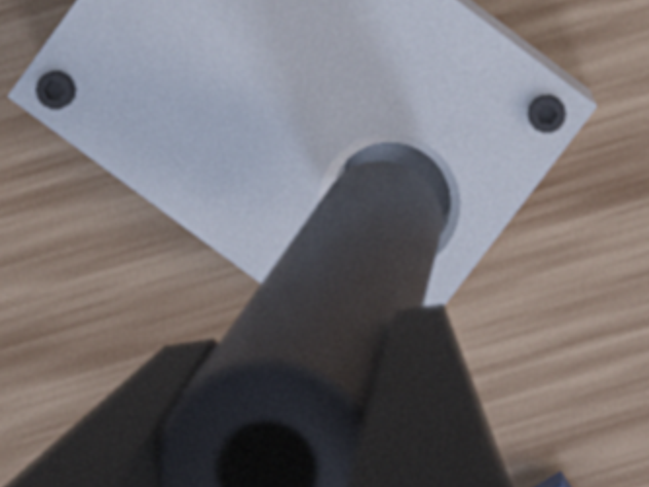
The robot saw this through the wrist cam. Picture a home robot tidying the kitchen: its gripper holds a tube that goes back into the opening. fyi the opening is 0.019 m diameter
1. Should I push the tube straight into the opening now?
Yes. It's lined up and straight, so guide it straight in.
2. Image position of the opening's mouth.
(389, 203)
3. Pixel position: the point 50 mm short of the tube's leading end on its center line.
(346, 296)
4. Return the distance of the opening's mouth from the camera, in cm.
27.0 cm
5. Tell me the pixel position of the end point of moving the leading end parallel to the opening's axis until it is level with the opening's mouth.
(389, 203)
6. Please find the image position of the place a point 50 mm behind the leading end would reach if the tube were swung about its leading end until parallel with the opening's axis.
(347, 294)
